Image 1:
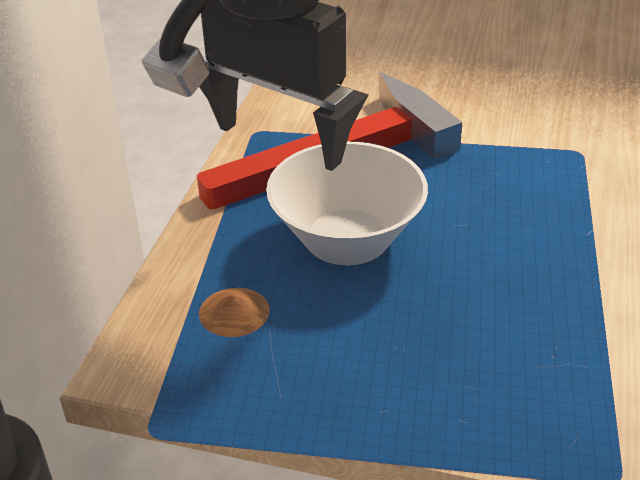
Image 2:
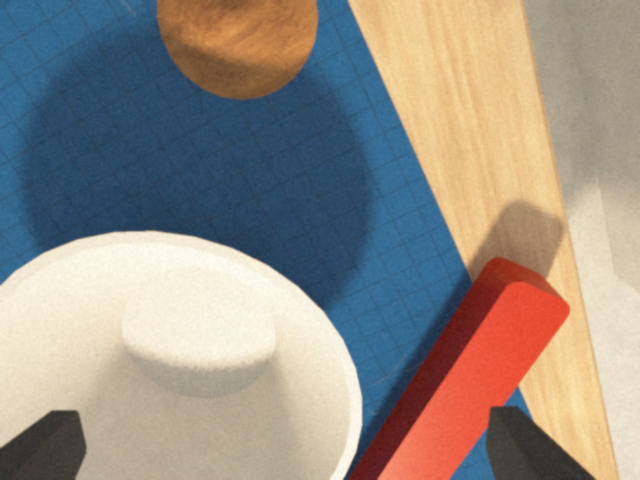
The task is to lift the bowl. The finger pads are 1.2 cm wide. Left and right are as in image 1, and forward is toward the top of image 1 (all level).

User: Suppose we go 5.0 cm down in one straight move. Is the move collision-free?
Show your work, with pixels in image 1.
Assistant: Path of the gripper's tip: [279, 146] to [282, 199]
Height above the table: 9.0 cm to 4.0 cm
Nothing is in the way.
Answer: Yes.
